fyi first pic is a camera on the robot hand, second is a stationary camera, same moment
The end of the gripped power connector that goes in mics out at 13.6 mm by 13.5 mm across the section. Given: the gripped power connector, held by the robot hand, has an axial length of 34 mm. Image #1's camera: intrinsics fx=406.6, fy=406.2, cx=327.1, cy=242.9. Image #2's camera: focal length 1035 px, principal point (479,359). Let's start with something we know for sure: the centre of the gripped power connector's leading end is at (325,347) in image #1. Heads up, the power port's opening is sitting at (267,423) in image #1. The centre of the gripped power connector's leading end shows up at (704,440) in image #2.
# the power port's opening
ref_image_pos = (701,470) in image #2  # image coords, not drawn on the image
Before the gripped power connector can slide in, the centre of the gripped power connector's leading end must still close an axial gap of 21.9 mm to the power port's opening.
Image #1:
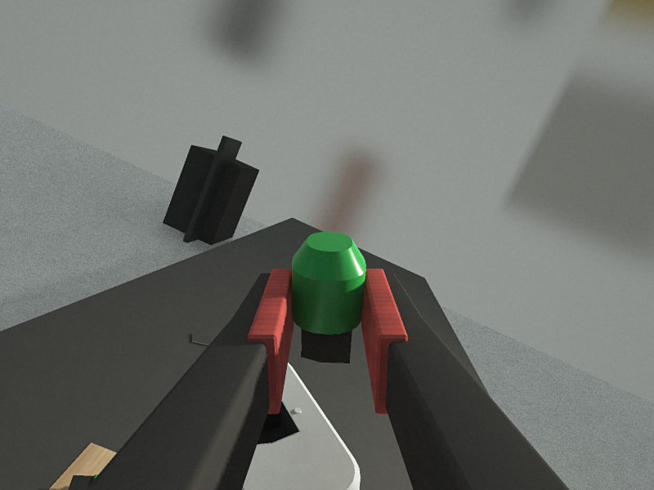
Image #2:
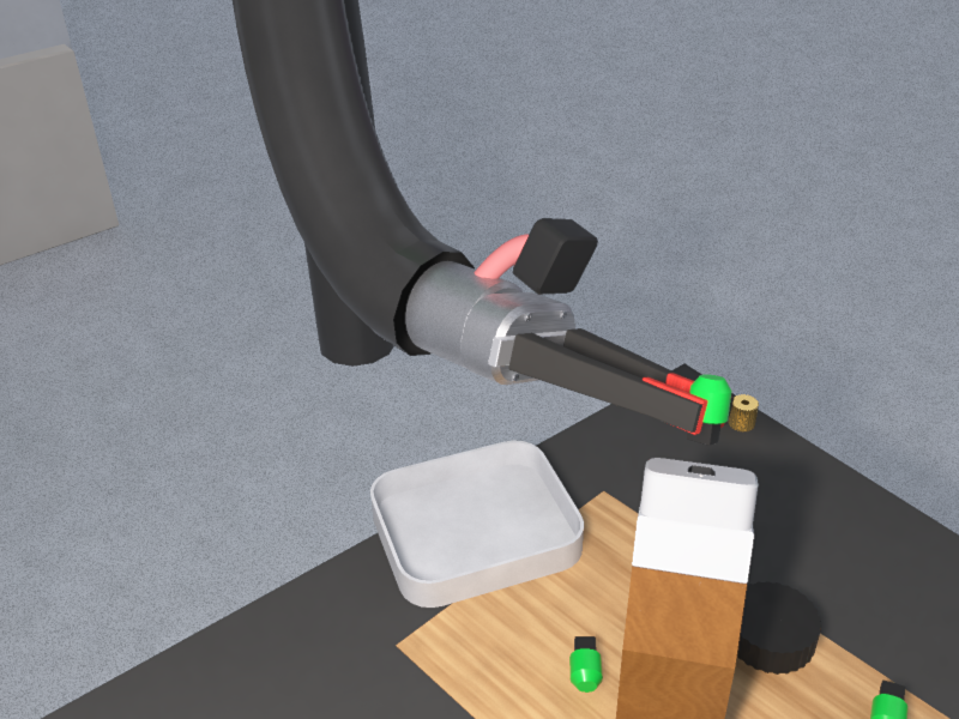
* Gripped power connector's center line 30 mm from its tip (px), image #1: (329,254)
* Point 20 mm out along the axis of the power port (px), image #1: (266,369)
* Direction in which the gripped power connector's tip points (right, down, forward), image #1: [-0.04, 0.91, 0.40]
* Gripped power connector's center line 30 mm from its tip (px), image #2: (711,384)
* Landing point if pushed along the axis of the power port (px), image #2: (699,480)
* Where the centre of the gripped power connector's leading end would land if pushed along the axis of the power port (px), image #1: (322,404)

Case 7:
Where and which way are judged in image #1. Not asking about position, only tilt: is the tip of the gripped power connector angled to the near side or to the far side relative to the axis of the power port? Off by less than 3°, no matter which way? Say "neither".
neither

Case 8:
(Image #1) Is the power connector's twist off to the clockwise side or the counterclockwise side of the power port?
clockwise

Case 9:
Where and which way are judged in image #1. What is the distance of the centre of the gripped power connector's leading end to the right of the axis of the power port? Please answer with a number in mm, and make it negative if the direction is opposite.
16.7

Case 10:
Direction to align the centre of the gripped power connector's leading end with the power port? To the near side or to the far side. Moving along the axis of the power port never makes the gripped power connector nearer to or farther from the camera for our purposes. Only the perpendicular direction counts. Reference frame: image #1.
Near side

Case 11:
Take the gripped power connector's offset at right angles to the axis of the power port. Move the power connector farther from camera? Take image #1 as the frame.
No
